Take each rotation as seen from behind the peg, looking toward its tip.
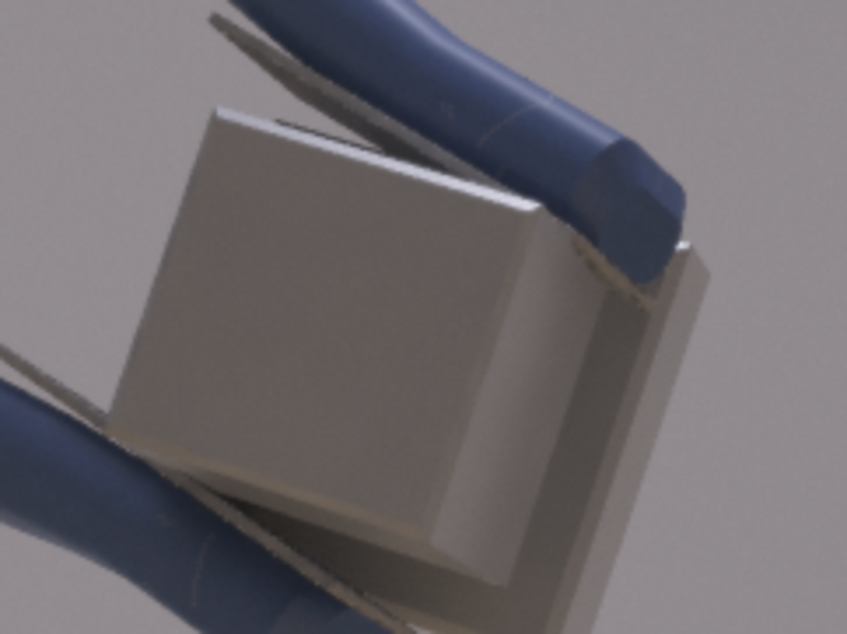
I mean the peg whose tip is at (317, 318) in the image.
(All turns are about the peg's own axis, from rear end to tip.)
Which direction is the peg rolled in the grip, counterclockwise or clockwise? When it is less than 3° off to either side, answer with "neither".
clockwise
